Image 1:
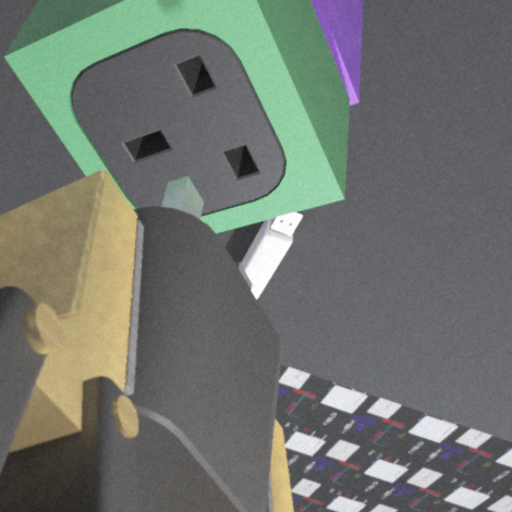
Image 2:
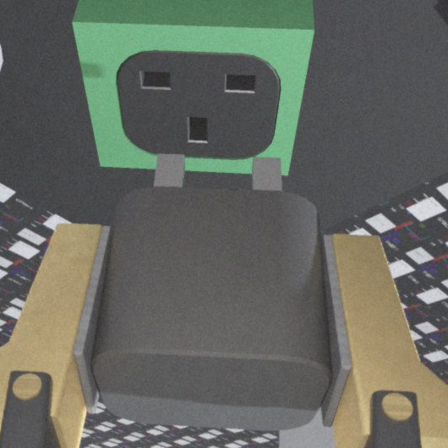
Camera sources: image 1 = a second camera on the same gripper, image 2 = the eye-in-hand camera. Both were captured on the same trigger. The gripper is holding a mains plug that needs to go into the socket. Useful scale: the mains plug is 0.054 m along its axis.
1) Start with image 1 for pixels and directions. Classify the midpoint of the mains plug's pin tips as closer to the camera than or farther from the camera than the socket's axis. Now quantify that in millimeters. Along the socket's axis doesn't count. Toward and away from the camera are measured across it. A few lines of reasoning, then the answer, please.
Image 1: tip at [168, 245], socket at [177, 135]
Image 2: tip at [217, 186], socket at [197, 110]
Let g be the gap along the axis, d the offset away from image 1's camera, and s the offset to the right in image 1
s ≈ 4.0 mm
In image 1 it looks 20.2 mm out along the axis: 0.6 g + 0.8 d - 0.02 s = 20.2
In image 2 it looks 6.8 mm across the axis (right is positive): 0.82 d + 0.57 s = 6.8
Solving: g = 26.5 mm, d = 5.5 mm
Answer: 5.5 mm farther
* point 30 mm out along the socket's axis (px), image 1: [149, 231]
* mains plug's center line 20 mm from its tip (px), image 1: [148, 324]
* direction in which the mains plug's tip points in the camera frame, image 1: [0.21, -0.75, 0.63]
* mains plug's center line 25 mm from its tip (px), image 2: [214, 272]
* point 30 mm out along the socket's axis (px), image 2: [189, 195]
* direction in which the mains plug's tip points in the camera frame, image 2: [0.07, -0.82, 0.58]
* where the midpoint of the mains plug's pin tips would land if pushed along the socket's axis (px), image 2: [222, 112]
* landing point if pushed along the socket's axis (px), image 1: [190, 161]
